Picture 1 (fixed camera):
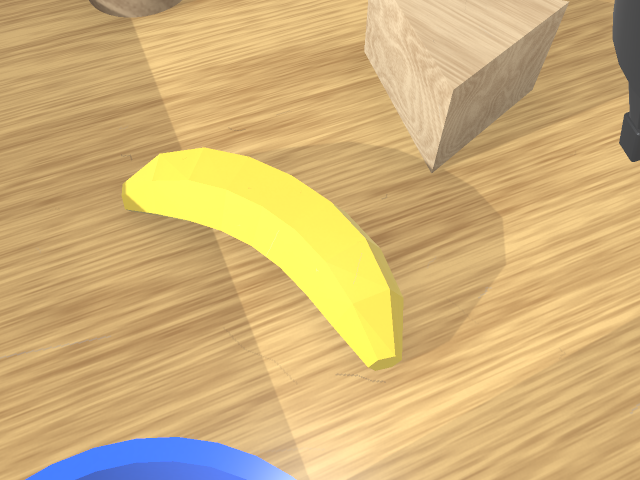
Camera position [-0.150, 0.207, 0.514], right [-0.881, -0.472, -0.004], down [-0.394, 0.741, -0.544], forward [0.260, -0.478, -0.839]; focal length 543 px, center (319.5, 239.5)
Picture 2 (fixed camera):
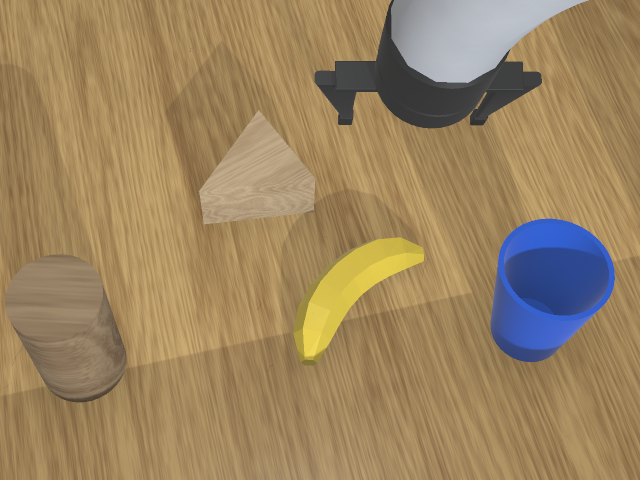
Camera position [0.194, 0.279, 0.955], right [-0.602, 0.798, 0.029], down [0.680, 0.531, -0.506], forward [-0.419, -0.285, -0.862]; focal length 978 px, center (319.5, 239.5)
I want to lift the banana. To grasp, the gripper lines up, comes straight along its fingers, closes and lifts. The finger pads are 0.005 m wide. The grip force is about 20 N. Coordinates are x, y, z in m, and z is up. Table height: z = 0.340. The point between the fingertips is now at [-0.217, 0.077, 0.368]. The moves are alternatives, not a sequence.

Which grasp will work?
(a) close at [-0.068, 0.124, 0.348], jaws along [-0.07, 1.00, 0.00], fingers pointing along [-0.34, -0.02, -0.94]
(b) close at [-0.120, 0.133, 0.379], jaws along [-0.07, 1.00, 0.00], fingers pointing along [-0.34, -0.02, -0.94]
(a)

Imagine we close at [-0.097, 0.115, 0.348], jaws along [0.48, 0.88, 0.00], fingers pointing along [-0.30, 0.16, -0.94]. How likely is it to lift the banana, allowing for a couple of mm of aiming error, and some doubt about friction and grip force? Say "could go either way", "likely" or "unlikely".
likely

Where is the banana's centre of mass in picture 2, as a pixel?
[349, 285]

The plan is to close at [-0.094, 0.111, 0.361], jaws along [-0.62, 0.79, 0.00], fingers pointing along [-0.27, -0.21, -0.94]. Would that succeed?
No

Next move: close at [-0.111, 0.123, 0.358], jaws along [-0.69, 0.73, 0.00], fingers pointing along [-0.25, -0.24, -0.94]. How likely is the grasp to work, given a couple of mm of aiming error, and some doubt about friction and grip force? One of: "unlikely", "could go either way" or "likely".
unlikely

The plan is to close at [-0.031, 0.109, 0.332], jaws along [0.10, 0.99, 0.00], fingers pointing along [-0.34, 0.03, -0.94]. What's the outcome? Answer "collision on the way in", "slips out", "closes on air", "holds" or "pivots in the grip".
collision on the way in
